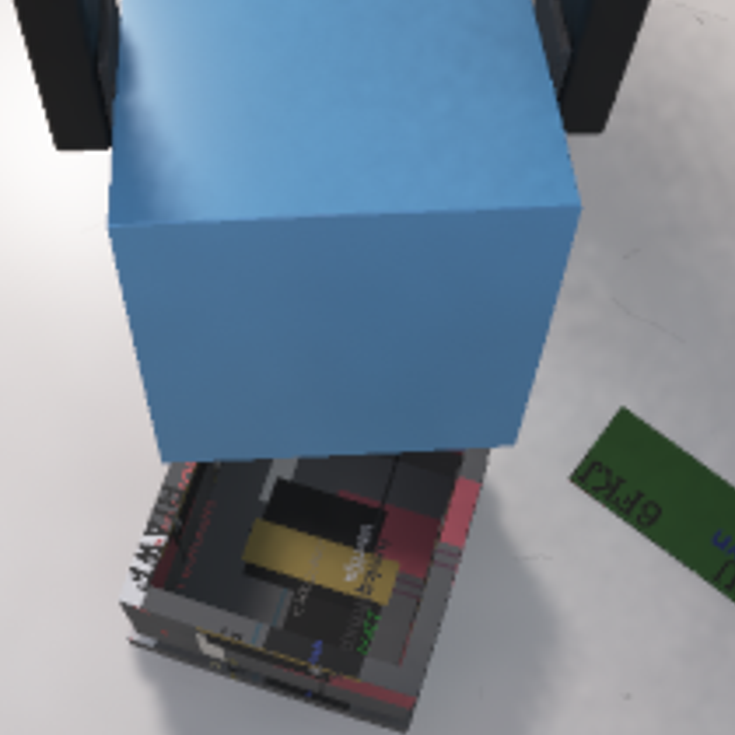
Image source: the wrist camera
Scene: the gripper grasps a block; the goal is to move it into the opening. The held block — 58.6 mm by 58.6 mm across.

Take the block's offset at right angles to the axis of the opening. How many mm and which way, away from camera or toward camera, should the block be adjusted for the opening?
11.6 mm toward the camera.
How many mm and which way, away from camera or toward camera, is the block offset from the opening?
11.6 mm away from the camera.
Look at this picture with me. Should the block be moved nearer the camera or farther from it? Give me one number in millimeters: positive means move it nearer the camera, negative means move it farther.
+11.6 mm
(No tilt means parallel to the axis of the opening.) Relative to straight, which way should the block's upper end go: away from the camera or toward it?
Its upper end should go toward the camera.
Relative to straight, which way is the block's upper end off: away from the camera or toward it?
Its upper end is off away from the camera.
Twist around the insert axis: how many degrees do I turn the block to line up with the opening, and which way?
21°, clockwise
